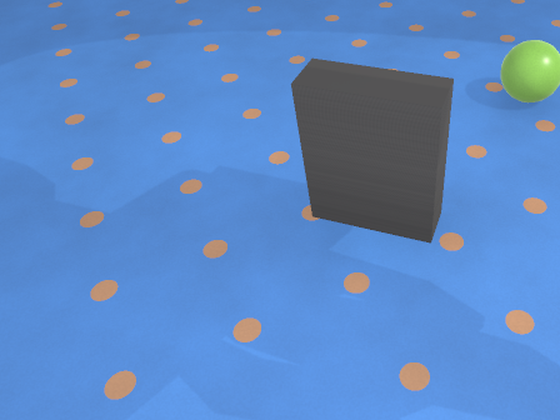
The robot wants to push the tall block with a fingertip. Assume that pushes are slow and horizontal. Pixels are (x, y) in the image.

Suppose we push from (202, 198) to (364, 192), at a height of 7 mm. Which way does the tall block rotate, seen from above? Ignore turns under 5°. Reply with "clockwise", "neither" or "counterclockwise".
clockwise
